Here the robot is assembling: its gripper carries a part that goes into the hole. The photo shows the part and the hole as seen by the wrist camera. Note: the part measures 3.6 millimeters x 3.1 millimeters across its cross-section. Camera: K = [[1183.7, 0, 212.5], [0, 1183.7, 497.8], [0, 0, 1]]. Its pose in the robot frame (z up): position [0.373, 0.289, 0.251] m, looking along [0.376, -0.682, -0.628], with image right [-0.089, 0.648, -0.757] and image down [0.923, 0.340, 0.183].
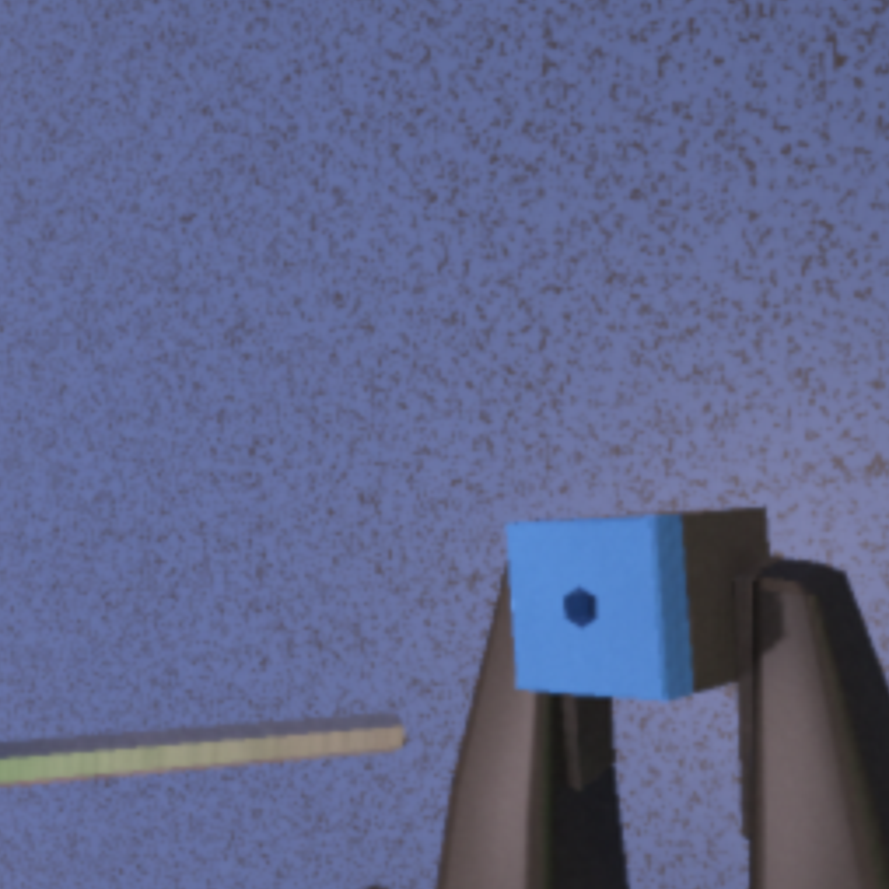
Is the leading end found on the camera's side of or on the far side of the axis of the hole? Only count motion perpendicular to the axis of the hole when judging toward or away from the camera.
far side
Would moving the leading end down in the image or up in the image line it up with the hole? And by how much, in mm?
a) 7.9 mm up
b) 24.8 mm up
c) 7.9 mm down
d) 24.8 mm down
a
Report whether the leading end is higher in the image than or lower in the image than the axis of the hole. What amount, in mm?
lower, 7.9 mm
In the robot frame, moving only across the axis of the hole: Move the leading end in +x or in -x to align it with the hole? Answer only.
-x
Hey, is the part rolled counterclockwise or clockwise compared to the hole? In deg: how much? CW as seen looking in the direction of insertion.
clockwise, 7 degrees
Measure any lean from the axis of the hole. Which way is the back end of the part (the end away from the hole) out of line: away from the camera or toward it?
Away from the camera
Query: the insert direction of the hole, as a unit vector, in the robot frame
[0.14, 0.04, -0.99]
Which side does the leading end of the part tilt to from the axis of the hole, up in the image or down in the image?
down
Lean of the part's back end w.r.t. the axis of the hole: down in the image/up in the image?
up
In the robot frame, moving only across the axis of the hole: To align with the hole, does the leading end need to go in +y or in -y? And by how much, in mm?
-y, 2.2 mm
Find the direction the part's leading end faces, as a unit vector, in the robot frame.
[0.06, 0.34, -0.94]
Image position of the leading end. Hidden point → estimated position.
x=396, y=731
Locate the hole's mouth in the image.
x=580, y=607
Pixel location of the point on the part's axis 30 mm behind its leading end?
x=63, y=759
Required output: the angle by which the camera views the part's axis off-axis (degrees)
60 degrees
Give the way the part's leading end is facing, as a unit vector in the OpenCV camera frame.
[0.93, 0.00, 0.38]
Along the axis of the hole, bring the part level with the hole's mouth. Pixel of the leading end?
x=575, y=688
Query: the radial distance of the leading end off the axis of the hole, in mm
8.4 mm
